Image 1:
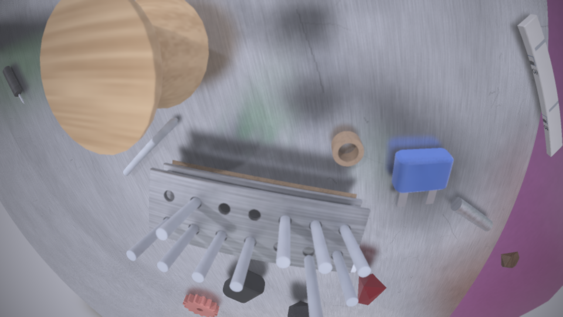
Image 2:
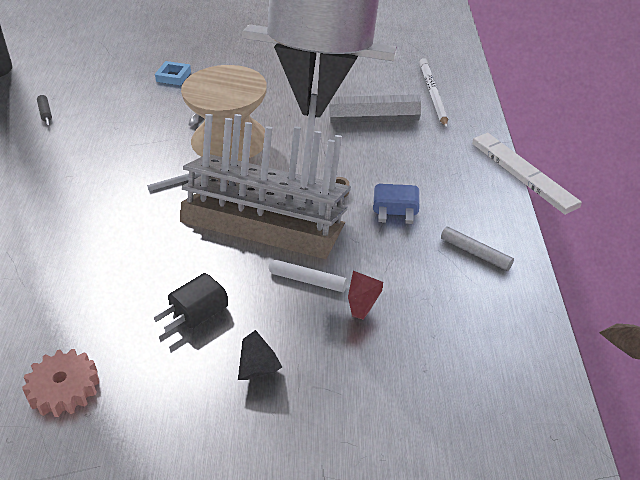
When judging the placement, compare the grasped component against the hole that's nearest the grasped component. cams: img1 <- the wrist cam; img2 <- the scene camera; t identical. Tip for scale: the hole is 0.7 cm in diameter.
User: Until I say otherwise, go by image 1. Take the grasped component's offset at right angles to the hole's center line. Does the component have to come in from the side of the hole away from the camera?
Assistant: Yes
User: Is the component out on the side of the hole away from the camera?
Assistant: Yes
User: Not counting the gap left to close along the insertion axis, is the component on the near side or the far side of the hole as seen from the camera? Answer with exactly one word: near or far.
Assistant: far
